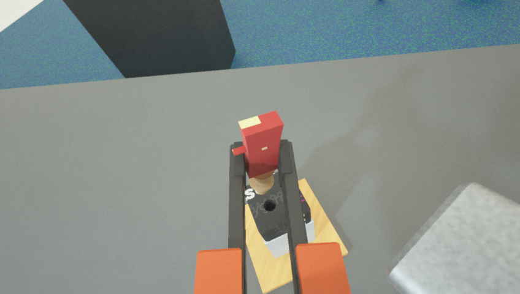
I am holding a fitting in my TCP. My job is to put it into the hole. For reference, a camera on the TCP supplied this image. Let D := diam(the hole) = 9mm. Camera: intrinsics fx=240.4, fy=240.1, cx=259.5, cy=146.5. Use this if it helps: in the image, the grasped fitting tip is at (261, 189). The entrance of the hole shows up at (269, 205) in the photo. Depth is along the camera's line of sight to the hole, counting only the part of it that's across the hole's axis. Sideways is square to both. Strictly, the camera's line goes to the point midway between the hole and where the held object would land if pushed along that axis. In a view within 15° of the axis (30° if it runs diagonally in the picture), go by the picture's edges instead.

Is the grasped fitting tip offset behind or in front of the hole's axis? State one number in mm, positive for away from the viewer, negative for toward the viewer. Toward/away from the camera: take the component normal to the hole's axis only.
3.6

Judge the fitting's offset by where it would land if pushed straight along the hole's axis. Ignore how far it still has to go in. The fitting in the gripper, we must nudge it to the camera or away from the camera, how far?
To the camera, 3.6 mm.

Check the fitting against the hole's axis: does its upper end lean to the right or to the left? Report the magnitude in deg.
Right, 9.8 degrees

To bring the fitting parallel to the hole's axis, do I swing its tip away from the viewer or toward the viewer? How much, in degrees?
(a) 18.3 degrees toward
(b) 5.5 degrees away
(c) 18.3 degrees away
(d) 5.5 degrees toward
d

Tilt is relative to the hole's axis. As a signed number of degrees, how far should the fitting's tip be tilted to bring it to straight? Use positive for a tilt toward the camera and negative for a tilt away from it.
+5.5°
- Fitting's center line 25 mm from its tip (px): (261, 171)
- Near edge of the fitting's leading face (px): (263, 194)
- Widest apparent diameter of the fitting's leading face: 12 px
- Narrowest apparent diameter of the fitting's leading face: 11 px
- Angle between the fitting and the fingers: 90.0 degrees
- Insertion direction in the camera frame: [0.20, 0.58, 0.79]
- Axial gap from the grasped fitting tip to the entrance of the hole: 20.2 mm
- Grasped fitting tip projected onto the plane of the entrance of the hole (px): (266, 201)
